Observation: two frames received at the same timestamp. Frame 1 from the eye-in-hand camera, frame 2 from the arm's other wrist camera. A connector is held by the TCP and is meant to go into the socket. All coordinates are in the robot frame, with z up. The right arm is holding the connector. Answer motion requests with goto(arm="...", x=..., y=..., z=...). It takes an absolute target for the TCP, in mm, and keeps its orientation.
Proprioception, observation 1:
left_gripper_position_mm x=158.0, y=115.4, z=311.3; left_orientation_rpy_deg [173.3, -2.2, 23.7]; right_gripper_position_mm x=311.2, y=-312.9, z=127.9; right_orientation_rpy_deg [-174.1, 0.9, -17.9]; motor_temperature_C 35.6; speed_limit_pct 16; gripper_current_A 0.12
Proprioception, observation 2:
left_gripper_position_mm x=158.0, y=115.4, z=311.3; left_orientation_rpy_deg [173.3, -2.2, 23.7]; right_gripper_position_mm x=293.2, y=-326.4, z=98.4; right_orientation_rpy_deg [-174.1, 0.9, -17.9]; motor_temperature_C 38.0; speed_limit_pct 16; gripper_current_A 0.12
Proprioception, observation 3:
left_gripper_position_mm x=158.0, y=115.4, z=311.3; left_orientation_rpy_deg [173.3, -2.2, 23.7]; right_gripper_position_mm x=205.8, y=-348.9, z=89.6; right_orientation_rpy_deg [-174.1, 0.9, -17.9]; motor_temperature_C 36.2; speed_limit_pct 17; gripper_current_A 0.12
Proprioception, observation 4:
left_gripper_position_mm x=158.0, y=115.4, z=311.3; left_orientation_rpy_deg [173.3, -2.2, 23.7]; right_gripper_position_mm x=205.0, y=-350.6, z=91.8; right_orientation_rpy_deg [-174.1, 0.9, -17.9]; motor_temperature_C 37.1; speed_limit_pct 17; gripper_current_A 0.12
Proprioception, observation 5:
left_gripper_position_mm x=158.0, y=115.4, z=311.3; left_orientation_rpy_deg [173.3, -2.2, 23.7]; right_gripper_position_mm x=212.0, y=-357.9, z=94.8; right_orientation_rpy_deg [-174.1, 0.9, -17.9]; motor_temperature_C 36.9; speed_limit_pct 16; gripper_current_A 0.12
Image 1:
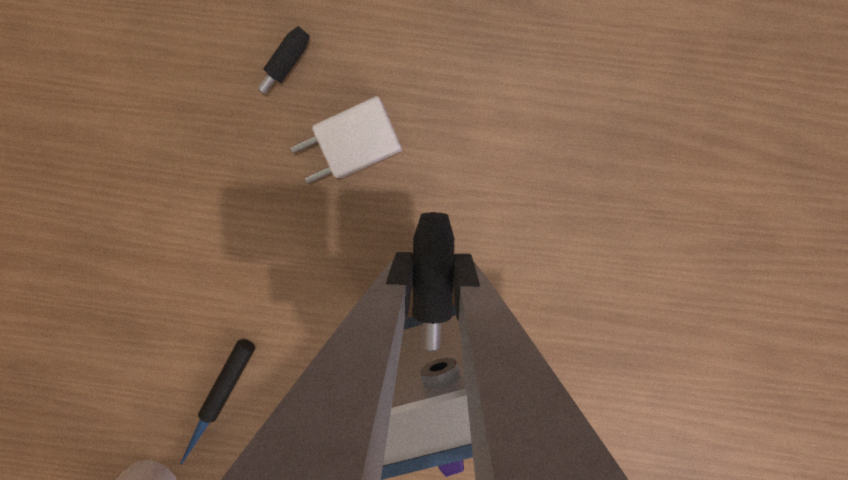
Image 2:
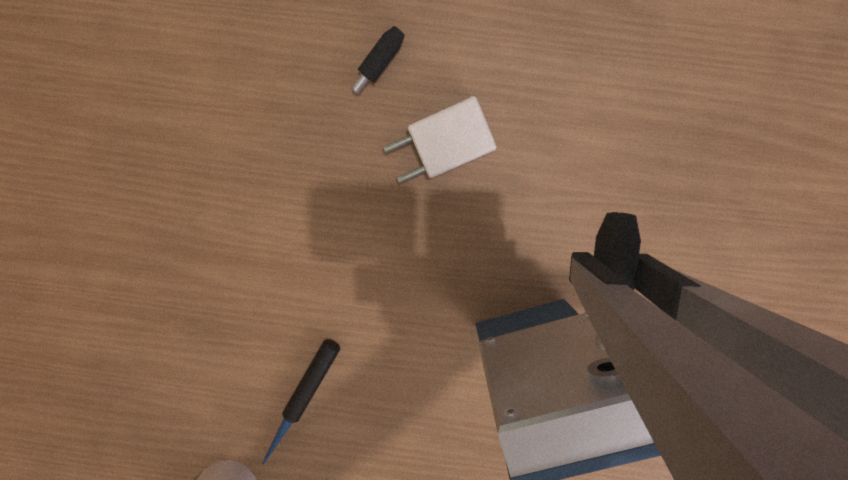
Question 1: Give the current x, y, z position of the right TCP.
x=212.0, y=-357.9, z=94.8
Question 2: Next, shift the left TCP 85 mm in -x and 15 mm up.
goto(arm="left", x=73.0, y=115.4, z=326.3)
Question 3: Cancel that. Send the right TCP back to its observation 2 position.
goto(arm="right", x=293.2, y=-326.4, z=98.4)
